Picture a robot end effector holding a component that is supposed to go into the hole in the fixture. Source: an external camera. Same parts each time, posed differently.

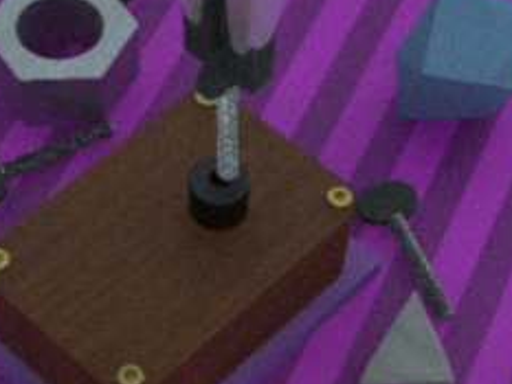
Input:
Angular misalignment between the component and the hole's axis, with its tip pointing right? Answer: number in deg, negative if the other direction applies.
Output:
2

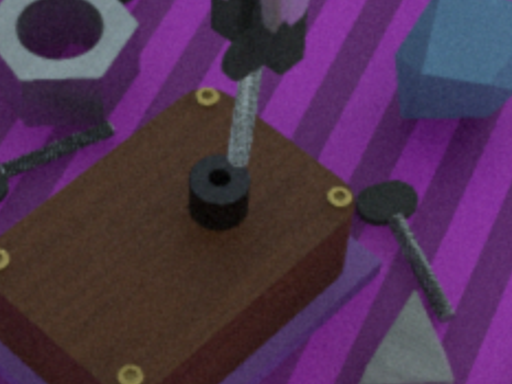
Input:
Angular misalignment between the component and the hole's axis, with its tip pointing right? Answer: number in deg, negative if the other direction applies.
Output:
-3

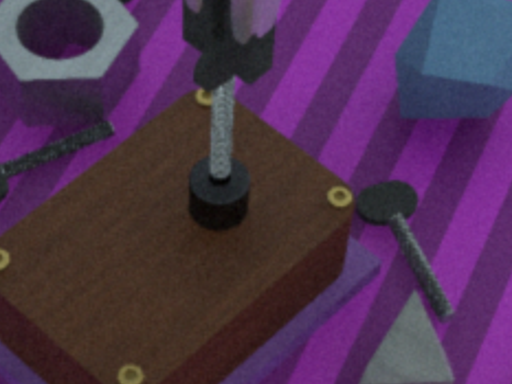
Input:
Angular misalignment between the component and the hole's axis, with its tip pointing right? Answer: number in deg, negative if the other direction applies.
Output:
0

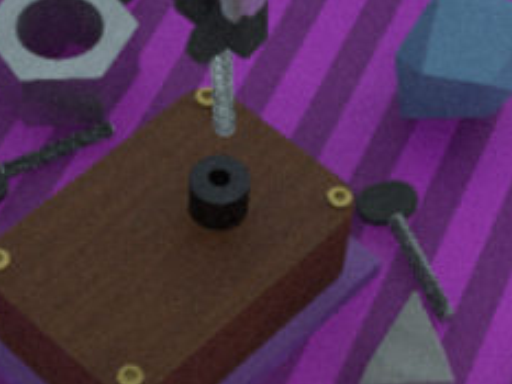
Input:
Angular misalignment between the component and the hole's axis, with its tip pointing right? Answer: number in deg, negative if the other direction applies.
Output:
3

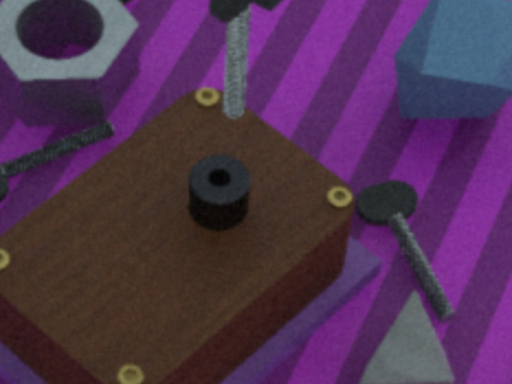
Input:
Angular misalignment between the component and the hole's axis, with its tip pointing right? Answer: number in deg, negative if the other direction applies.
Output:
0
